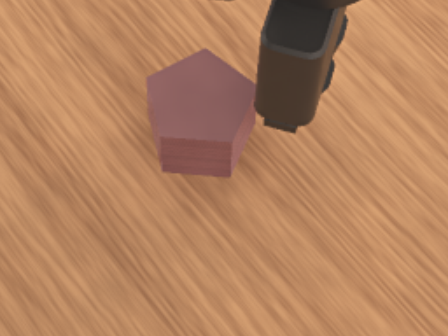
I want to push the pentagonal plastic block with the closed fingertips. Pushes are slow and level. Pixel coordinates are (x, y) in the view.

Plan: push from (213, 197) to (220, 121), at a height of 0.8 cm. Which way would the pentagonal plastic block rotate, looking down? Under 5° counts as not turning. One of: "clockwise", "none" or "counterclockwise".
counterclockwise
